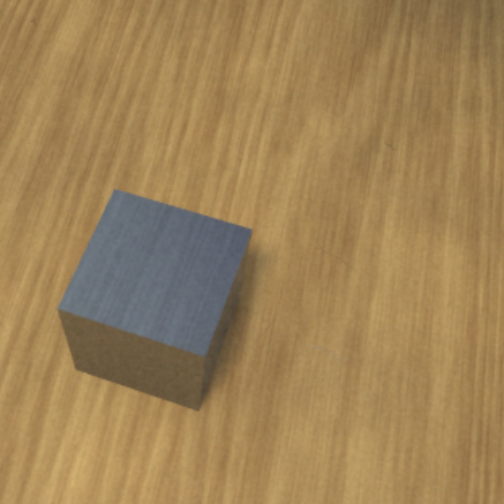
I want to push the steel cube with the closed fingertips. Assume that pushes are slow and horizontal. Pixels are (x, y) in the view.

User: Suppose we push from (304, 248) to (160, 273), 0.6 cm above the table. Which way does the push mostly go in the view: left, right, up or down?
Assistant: left

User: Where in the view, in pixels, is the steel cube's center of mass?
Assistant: (158, 304)

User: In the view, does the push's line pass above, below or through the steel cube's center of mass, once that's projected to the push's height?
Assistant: Above it

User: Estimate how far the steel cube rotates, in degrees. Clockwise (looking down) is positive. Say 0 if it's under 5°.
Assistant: -10
